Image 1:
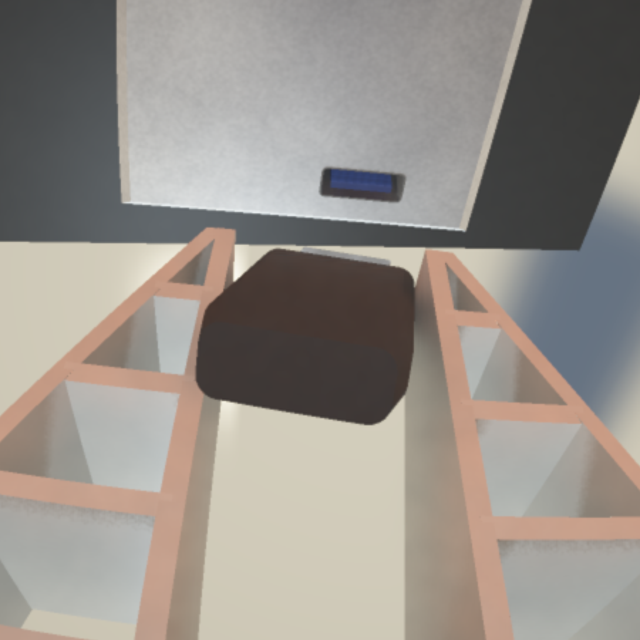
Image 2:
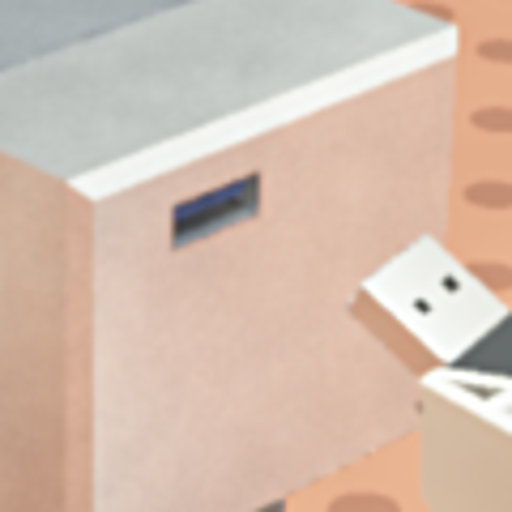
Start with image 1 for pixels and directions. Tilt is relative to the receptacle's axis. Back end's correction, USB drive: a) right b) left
a
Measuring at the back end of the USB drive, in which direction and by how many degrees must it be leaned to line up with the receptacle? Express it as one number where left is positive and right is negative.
-5°
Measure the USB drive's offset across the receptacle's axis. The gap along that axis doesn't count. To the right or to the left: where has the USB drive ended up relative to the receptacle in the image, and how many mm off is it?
To the left, 3.3 mm
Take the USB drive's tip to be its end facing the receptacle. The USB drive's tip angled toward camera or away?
away
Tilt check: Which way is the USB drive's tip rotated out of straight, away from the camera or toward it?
The tip is rotated 32° away from the camera.
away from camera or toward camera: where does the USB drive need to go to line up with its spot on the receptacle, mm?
away from camera, 1.1 mm
